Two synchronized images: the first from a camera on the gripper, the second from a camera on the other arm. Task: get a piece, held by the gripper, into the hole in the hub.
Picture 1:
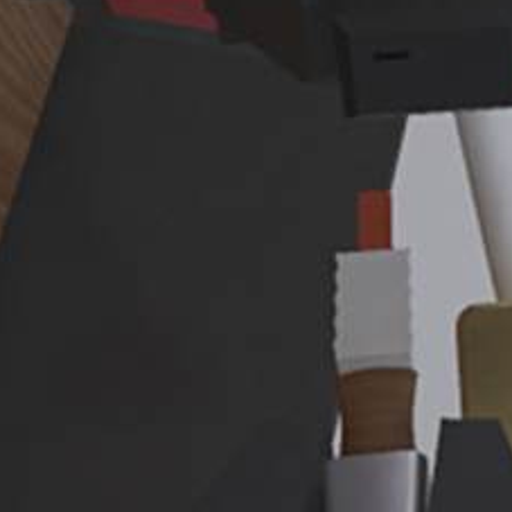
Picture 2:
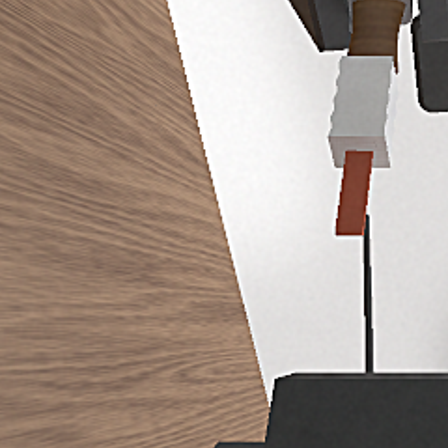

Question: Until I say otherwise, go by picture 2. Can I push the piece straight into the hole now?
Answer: No. Shift the piece 2.8 mm to the right and 2.1 mm further from the camera. Then slide it straight in.
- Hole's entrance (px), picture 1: (391, 57)
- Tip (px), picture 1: (375, 193)
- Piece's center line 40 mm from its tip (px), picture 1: (377, 461)
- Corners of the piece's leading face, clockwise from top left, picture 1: (358, 192), (391, 190), (391, 195), (359, 197)
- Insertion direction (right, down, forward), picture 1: [-0.14, -0.63, 0.76]
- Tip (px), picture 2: (349, 234)
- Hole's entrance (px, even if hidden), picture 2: (350, 407)
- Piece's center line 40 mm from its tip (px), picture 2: (377, 17)
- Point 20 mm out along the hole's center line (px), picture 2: (366, 270)
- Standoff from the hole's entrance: 23.9 mm
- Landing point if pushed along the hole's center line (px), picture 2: (327, 397)
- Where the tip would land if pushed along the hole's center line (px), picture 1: (374, 75)

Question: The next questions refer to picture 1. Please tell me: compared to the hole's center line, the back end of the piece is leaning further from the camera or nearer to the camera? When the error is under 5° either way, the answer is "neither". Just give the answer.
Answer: neither
